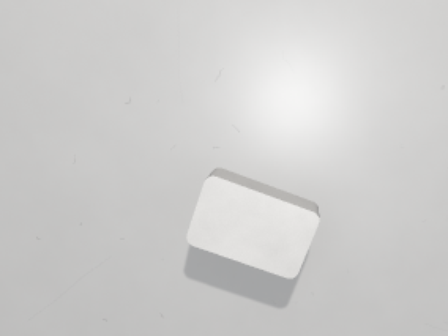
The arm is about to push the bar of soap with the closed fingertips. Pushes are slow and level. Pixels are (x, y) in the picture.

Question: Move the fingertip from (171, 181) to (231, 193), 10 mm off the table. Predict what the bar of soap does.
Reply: It slides, and turns clockwise by about 15° (seen from above).
